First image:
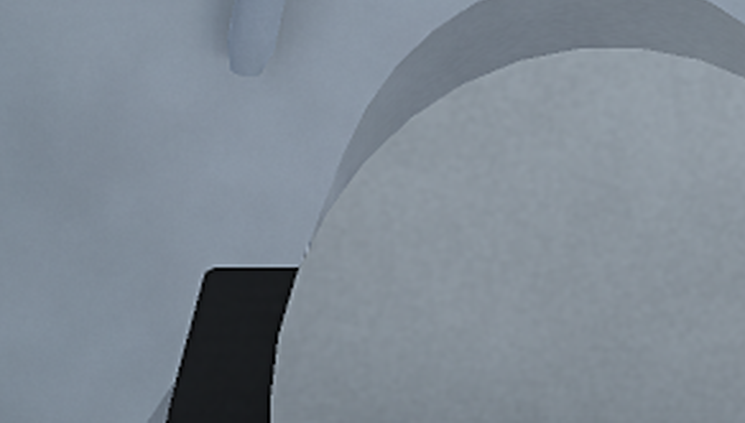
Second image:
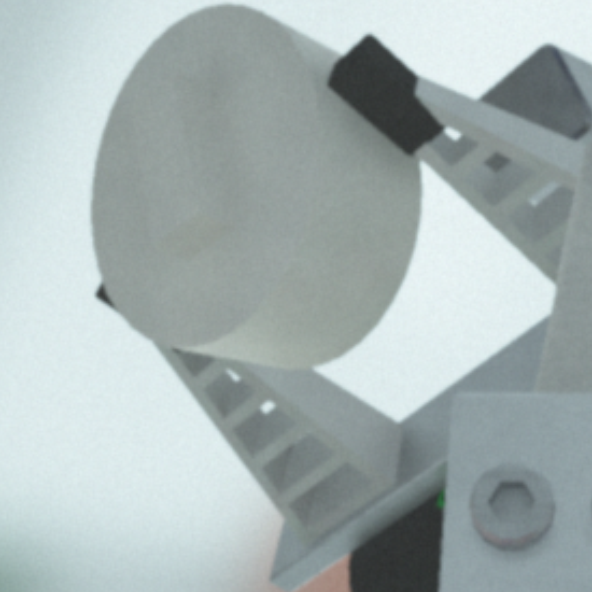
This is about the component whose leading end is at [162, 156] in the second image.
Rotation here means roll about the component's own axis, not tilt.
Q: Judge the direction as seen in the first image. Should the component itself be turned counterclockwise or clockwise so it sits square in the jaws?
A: Clockwise

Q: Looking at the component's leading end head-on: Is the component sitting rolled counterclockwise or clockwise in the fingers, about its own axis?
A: Clockwise
